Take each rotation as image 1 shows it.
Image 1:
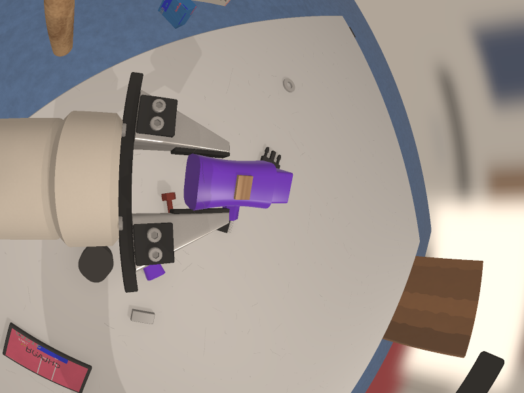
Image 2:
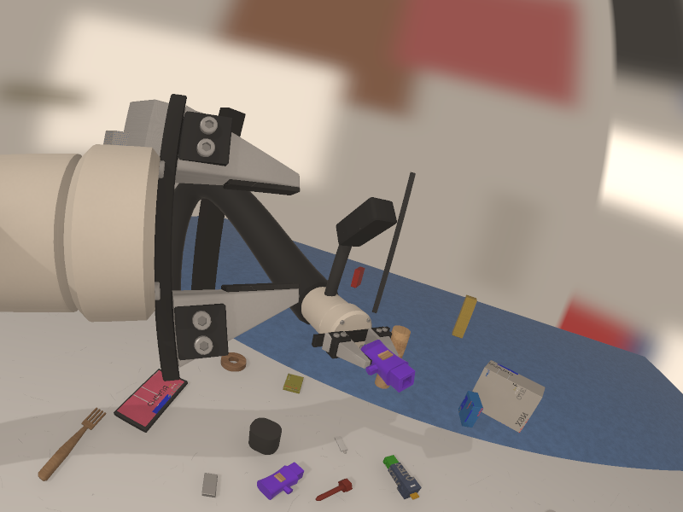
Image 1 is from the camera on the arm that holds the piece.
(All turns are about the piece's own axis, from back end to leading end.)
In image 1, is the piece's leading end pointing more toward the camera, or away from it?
Away
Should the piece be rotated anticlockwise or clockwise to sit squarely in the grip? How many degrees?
16 deg anticlockwise
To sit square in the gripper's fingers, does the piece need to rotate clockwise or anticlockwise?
Anticlockwise
